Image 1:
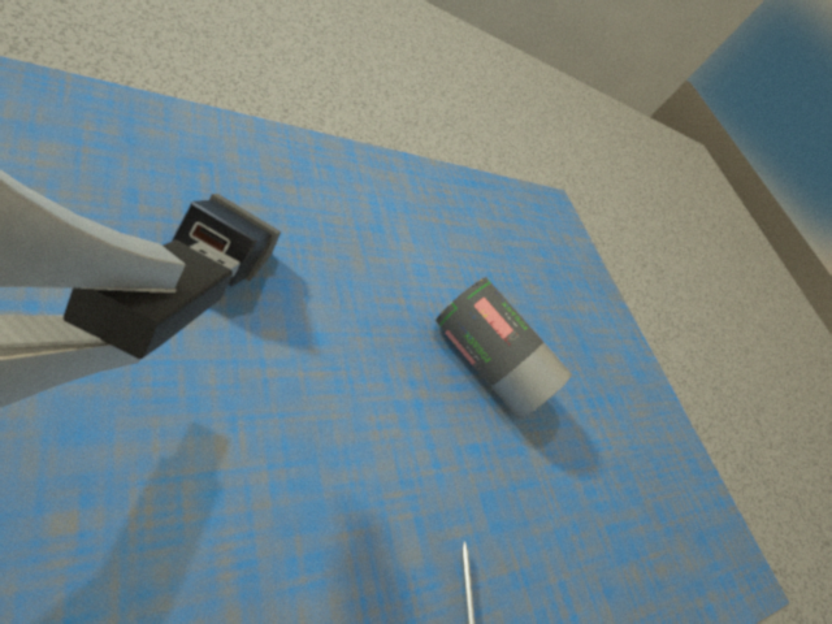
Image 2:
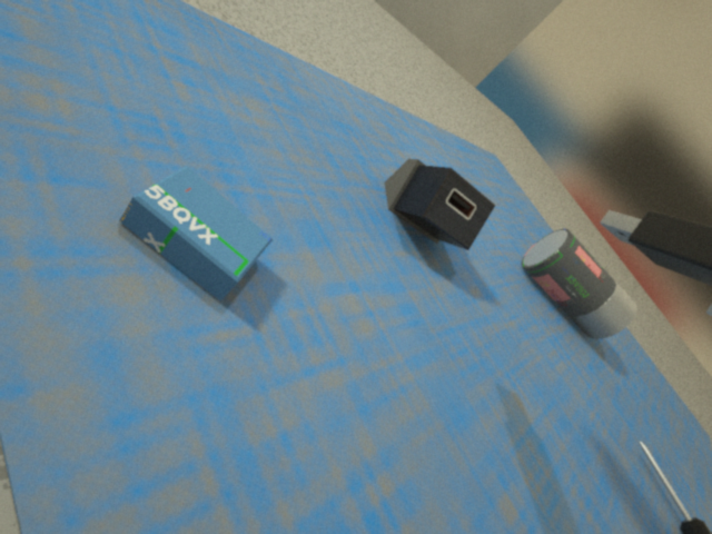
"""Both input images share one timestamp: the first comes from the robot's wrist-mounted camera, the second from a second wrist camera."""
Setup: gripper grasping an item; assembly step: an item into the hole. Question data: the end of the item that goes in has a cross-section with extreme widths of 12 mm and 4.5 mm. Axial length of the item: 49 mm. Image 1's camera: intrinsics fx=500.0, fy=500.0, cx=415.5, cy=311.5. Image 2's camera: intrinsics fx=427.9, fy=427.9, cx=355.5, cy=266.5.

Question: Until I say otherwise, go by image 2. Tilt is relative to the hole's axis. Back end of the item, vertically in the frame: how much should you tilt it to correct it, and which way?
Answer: 7°, up
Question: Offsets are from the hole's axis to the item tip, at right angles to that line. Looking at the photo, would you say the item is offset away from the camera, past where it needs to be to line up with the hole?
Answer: Yes
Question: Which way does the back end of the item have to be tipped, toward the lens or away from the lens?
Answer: Away from the lens
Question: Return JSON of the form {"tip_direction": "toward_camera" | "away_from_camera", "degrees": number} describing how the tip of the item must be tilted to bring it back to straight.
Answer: {"tip_direction": "toward_camera", "degrees": 4}
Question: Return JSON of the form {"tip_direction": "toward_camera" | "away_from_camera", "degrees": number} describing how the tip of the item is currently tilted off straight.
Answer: {"tip_direction": "away_from_camera", "degrees": 4}
